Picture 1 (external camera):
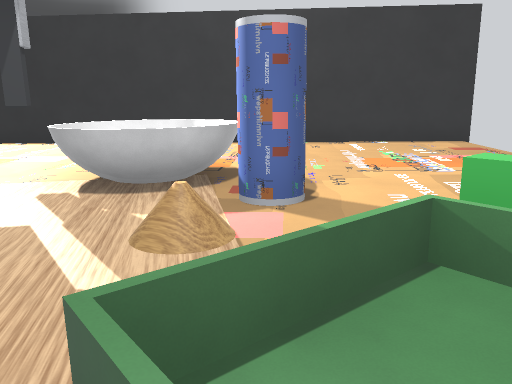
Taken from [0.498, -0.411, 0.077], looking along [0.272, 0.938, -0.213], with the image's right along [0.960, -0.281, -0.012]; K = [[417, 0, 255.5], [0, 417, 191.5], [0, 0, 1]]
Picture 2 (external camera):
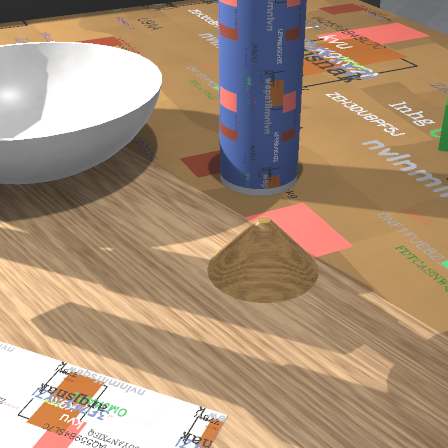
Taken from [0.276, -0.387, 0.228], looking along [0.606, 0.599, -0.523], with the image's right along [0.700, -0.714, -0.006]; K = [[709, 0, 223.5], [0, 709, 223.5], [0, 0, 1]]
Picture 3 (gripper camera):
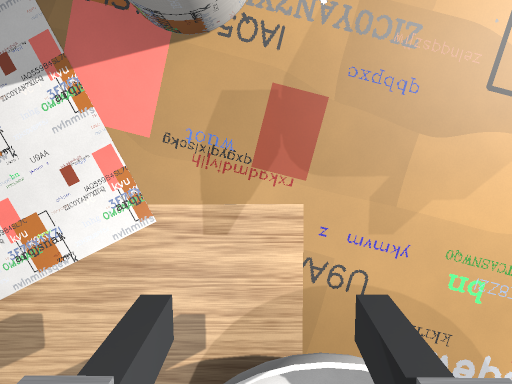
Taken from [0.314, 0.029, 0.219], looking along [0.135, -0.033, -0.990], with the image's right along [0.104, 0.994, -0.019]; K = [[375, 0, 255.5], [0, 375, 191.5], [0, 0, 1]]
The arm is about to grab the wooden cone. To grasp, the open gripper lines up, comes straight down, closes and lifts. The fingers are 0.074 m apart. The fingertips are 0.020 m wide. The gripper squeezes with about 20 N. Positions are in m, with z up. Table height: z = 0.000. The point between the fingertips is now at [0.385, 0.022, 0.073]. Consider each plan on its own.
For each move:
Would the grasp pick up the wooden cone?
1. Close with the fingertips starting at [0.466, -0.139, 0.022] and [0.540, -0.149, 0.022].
No.
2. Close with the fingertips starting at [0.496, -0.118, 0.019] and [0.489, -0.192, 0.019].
No.
